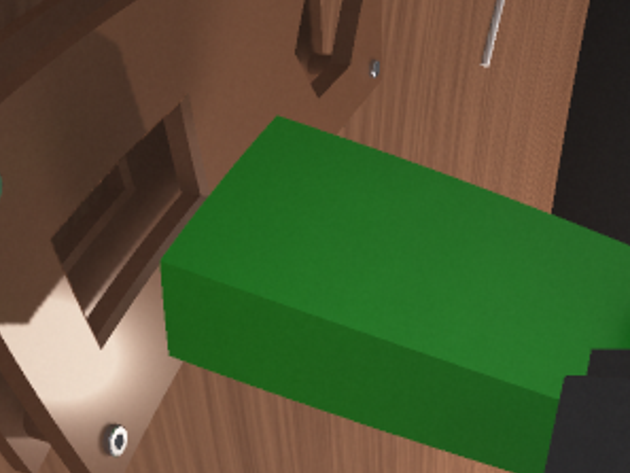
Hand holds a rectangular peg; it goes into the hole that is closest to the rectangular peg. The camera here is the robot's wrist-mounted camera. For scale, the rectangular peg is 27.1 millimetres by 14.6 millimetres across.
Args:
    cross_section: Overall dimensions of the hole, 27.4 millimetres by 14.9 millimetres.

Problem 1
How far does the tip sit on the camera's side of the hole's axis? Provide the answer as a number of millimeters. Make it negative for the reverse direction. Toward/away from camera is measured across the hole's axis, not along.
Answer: +1.2
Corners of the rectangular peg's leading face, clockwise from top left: (276,115), (265,205), (168,355), (159,260)
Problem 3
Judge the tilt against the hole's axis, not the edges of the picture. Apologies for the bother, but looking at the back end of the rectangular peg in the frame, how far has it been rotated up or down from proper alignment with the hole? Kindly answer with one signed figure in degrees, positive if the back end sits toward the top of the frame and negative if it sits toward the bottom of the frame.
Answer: -11°
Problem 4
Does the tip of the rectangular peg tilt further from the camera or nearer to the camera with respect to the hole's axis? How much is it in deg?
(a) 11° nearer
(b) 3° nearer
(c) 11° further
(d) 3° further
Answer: a
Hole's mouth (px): (141,213)
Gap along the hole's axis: 13.1 mm
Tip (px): (220,228)
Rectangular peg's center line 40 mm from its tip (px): (540,340)
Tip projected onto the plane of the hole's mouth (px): (134,218)
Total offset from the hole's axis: 1.4 mm
